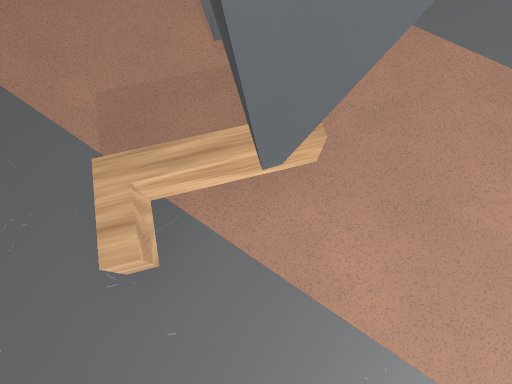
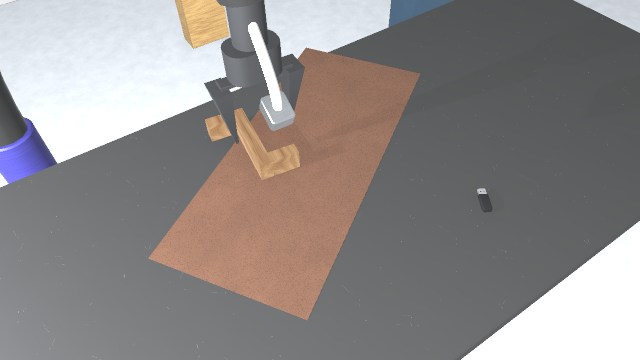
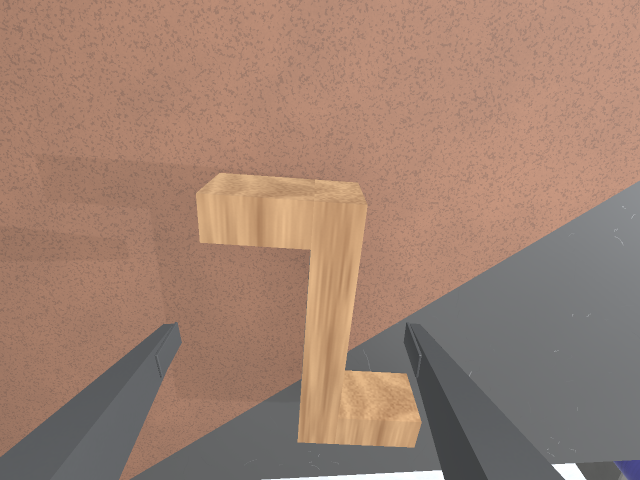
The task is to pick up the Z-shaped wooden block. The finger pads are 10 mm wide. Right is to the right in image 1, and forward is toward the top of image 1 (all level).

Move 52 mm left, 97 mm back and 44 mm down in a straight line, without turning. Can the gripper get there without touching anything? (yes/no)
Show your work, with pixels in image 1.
Path of the gripper's tip: (243, 94) to (157, 275)
Height above the table: 58 mm to 14 mm
After 72 mm, a finger hits the Z-shaped wooden block at (164, 143).
Answer: no
